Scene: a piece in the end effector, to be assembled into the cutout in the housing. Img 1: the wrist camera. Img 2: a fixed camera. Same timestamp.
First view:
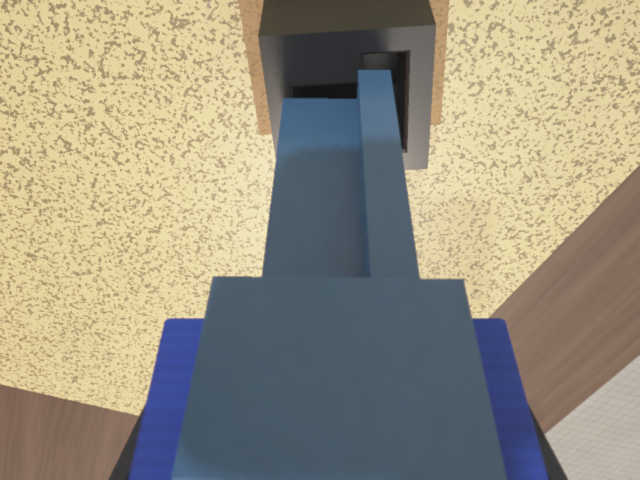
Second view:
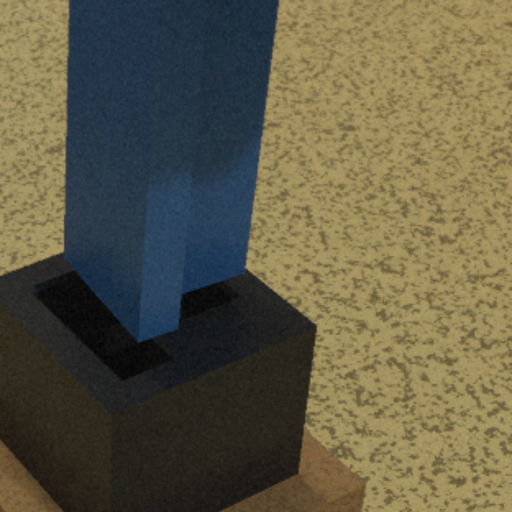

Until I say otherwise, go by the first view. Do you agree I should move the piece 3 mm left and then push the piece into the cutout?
Not yet. That move goes the wrong way. Swing the piece's rear end 2° farther from the camera, pivoting on its tip. Twist it 4° counterclockwise, as seen from its rear end. Shift the piece 3 mm right. Then push it straight in.
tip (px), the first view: (335, 116)
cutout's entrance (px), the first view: (349, 108)
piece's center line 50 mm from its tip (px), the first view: (335, 266)
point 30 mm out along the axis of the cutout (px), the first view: (354, 188)
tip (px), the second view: (164, 280)
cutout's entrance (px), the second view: (145, 303)
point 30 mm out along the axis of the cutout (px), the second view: (150, 137)
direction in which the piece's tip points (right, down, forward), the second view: [-0.02, 0.74, 0.67]
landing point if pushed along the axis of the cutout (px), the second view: (164, 296)
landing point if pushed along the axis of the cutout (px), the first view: (334, 108)
